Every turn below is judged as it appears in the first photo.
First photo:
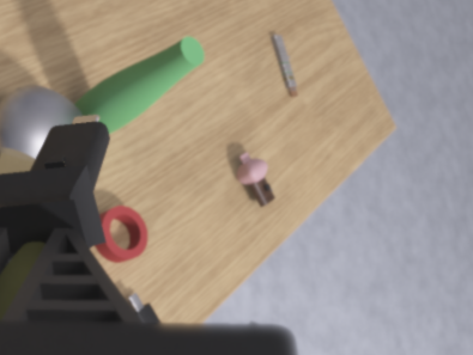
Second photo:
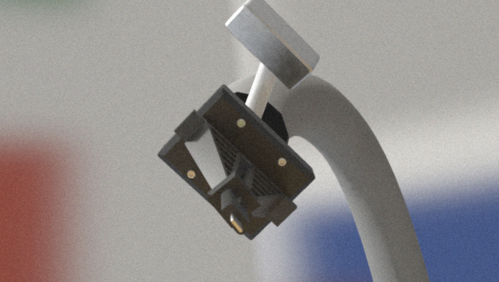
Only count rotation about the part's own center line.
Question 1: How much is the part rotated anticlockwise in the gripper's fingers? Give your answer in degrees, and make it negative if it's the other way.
7
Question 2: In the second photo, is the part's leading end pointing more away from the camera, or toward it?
toward
